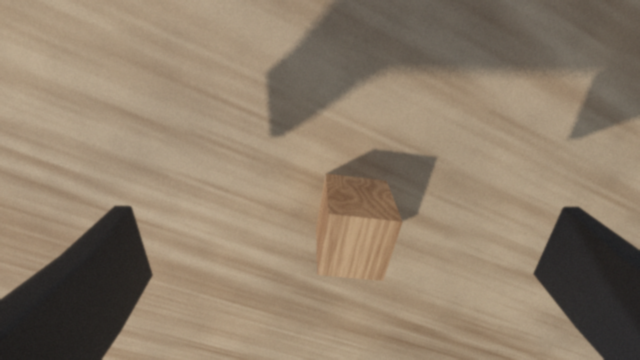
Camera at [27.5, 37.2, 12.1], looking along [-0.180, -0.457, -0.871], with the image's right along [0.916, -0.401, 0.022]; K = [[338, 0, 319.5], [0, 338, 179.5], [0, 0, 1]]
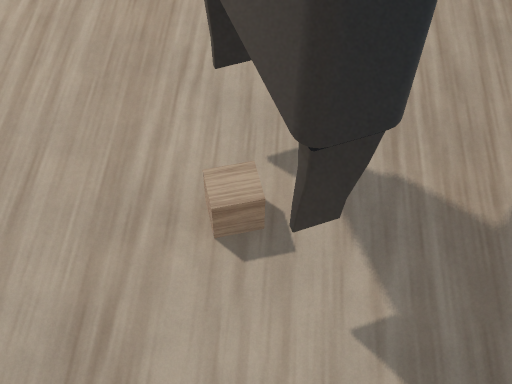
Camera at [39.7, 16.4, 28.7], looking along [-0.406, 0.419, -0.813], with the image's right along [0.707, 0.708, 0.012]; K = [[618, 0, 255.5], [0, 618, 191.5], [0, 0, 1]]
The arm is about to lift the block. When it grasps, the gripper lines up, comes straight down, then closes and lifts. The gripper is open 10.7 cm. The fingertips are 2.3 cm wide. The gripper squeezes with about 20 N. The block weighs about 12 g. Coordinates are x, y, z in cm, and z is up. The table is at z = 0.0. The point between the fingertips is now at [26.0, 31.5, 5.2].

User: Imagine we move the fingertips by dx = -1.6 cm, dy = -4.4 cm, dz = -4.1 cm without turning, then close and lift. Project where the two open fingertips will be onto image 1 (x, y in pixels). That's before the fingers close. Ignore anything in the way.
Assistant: [218, 266] and [462, 265]

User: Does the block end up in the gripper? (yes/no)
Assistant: no

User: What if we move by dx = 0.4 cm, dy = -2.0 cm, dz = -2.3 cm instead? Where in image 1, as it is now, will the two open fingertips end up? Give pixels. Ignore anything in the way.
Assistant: [216, 236] and [523, 236]

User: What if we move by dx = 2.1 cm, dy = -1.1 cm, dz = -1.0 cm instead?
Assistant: [241, 223] and [600, 223]

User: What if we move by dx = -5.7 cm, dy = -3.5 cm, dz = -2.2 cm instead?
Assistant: [103, 317] and [374, 315]

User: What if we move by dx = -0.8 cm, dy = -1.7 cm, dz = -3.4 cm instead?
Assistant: [193, 223] and [476, 223]
